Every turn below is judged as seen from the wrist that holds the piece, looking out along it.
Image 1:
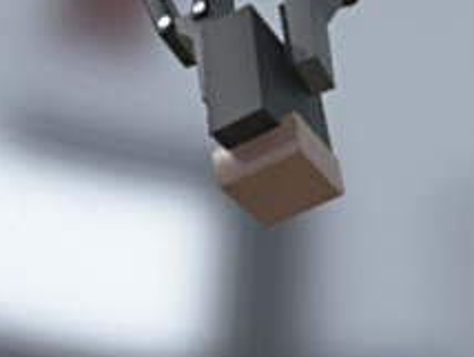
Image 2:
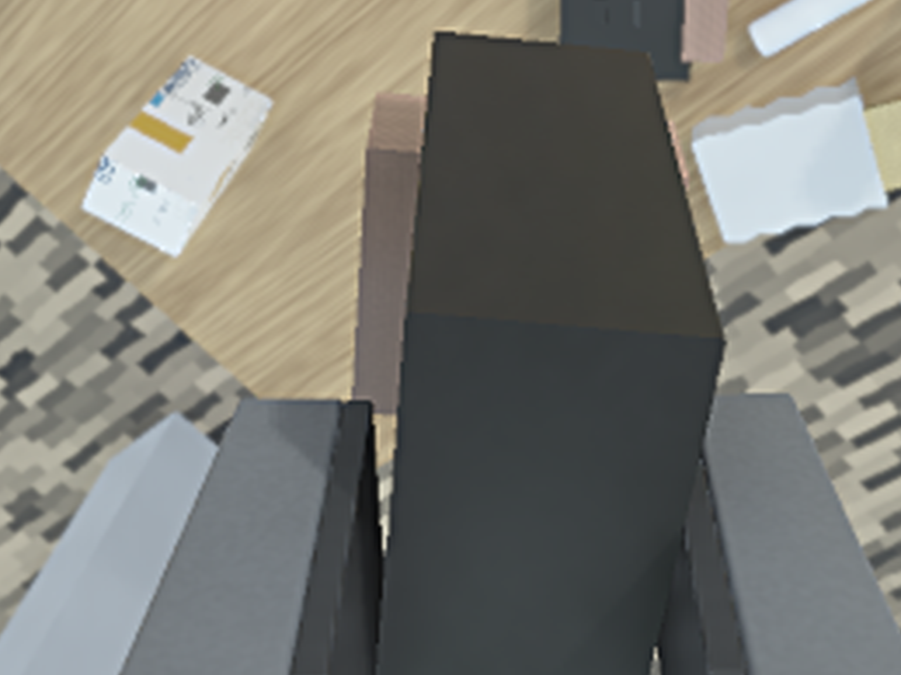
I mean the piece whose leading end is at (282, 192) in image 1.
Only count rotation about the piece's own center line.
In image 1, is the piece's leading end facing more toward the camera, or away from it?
toward
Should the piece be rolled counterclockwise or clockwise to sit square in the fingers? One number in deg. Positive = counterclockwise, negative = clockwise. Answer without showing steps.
7
